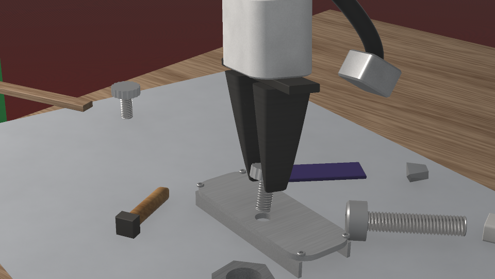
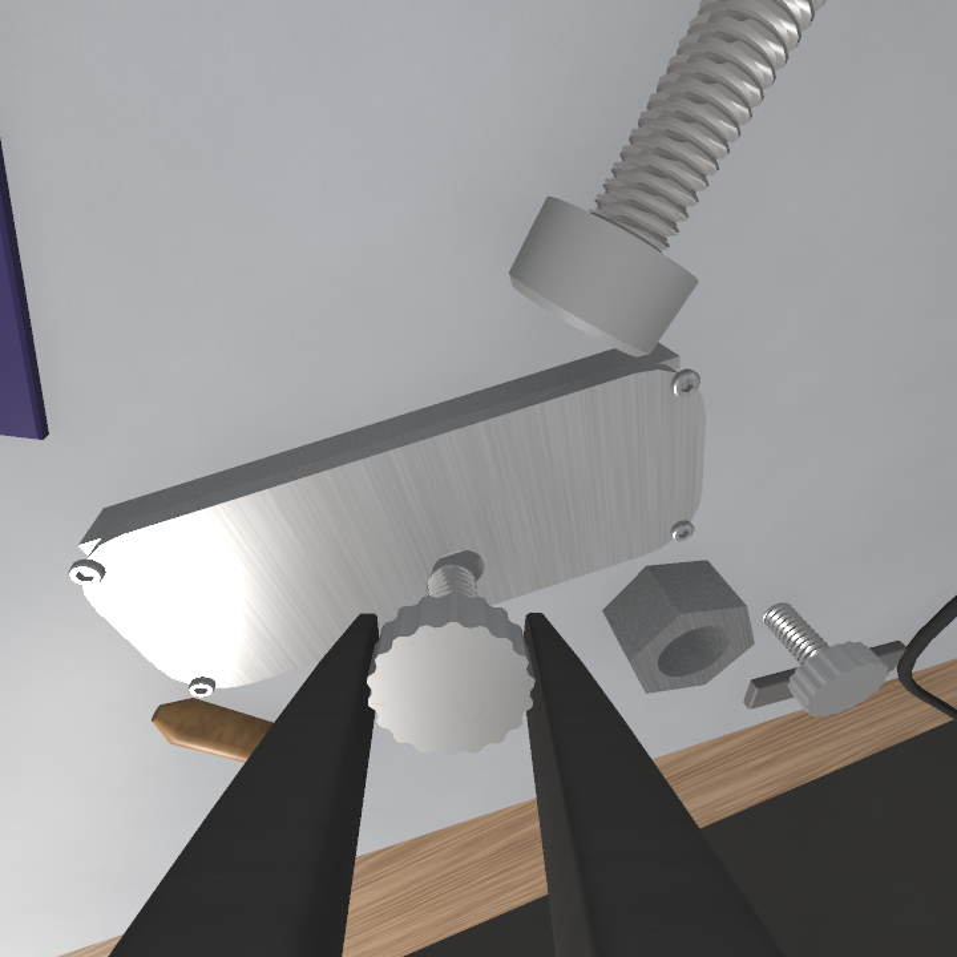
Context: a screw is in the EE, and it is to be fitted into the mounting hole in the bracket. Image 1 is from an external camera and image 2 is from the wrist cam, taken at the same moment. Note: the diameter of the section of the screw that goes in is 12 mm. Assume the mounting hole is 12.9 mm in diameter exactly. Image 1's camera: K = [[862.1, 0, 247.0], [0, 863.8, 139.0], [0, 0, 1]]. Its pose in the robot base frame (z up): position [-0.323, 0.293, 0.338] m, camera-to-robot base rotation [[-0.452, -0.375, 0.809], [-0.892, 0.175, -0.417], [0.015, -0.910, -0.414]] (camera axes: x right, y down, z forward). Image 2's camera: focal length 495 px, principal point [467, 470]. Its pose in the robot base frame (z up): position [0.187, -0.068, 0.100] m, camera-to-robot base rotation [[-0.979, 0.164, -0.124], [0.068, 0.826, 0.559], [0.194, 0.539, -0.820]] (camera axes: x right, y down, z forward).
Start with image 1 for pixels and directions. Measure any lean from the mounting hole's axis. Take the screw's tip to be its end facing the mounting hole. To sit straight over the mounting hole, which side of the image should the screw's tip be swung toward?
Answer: Right
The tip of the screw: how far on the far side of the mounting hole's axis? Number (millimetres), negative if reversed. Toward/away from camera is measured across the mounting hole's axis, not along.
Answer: 2.4
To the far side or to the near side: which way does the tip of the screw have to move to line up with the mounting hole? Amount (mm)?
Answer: Near side, 2.4 mm
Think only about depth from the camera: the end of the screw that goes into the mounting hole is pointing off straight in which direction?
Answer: Toward the camera
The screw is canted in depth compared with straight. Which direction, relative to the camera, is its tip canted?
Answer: Toward the camera
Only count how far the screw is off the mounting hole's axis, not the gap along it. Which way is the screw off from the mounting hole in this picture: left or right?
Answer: left
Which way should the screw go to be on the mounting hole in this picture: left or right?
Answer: right
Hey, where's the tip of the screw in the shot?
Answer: [262, 210]
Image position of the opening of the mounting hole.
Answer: [263, 217]
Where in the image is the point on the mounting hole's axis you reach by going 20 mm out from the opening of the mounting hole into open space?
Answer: [263, 193]
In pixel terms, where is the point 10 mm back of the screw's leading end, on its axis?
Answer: [264, 197]
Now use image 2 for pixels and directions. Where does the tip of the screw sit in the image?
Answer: [451, 584]
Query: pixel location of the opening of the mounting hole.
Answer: [458, 570]
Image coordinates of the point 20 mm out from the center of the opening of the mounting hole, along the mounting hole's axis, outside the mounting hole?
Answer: [475, 637]
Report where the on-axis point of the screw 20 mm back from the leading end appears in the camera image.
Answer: [451, 641]
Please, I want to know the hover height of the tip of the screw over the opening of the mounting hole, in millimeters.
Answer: 4.7 mm
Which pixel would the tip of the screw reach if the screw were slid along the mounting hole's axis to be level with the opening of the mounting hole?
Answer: [448, 570]
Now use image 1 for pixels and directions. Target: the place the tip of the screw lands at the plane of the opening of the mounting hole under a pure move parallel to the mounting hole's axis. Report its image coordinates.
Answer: [262, 215]
